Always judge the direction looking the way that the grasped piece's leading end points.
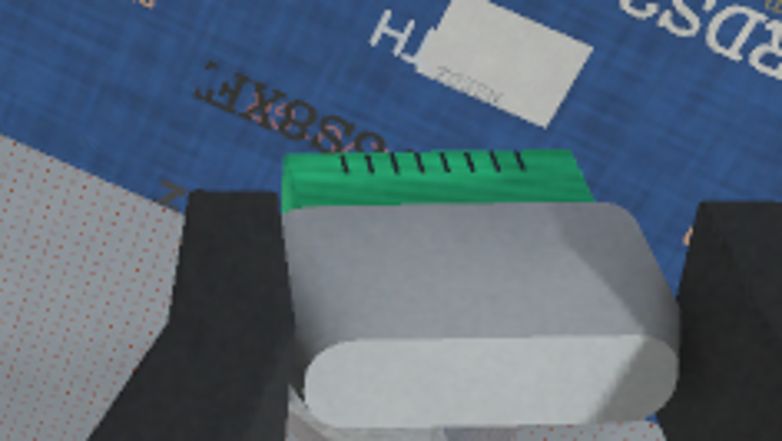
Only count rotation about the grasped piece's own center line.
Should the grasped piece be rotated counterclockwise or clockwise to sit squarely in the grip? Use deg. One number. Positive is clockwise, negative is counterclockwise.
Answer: 2
